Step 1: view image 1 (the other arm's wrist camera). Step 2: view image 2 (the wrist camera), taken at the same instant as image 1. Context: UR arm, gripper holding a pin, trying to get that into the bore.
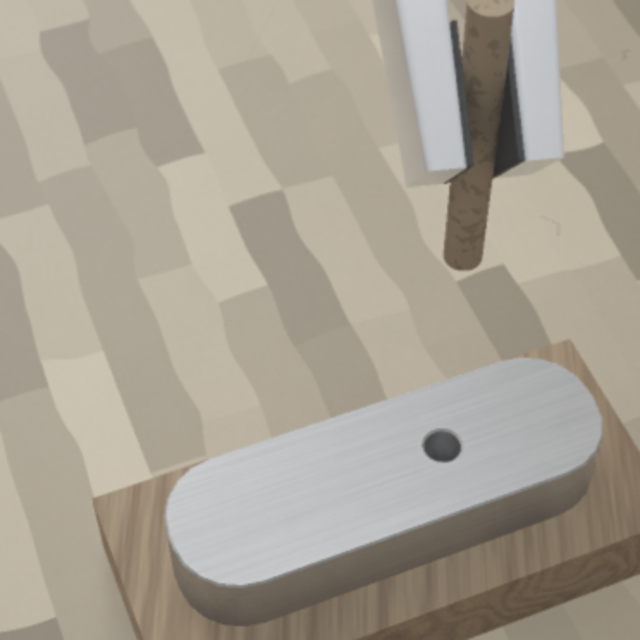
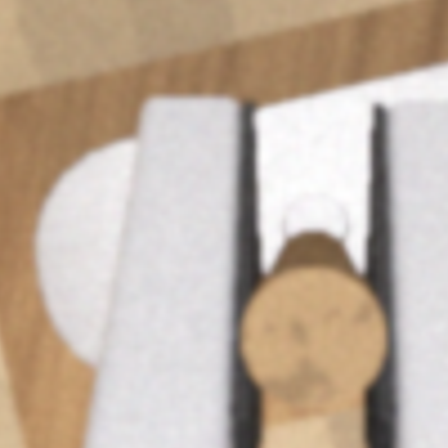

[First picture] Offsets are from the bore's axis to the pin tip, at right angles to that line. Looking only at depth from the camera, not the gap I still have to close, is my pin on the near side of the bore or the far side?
It's on the far side.
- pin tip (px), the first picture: (462, 256)
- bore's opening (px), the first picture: (442, 445)
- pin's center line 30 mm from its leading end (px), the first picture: (484, 59)
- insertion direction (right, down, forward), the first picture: [-0.02, 0.59, 0.81]
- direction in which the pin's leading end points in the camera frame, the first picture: [-0.02, 0.59, 0.80]
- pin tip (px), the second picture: (313, 268)
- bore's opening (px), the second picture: (315, 226)
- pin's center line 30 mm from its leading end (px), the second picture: (313, 317)
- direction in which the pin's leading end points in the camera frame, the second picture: [0.00, 0.22, 0.98]
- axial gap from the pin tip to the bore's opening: 38.0 mm
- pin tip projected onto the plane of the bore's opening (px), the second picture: (313, 241)
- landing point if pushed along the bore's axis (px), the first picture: (442, 438)
